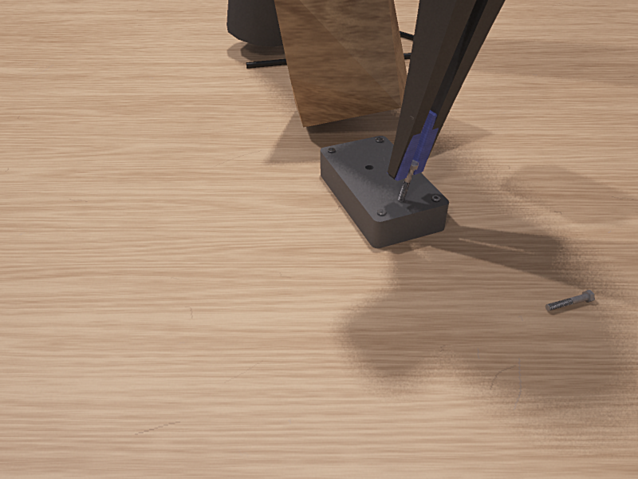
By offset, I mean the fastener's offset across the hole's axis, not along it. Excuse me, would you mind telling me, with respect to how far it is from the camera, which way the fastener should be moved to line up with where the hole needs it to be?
Farther from the camera
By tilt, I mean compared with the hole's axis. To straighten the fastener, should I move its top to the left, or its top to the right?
Top to the left
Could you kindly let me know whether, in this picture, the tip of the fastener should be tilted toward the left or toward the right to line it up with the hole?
The tip should be tilted toward the right.
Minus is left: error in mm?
17.1 mm
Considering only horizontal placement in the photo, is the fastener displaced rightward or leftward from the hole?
It's displaced rightward.
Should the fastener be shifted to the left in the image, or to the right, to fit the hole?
It should be shifted to the left.
